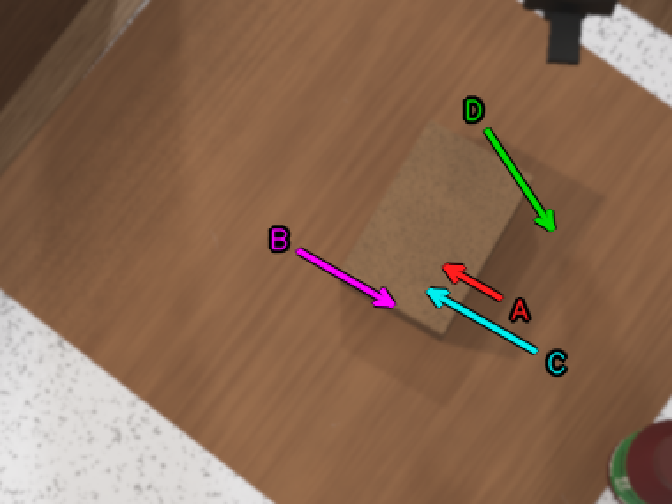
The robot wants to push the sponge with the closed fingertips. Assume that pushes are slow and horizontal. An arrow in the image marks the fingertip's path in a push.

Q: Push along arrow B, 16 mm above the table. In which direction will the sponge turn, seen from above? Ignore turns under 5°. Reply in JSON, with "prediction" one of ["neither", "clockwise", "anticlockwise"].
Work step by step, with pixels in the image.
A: The push goes from (299, 251) to (391, 303).
In the image, it goes mostly right.
The center of mass is at (435, 230).
The push's line passes below the center of mass.
Pushing right, below the center of mass, turns it counterclockwise.
Answer: {"prediction": "anticlockwise"}
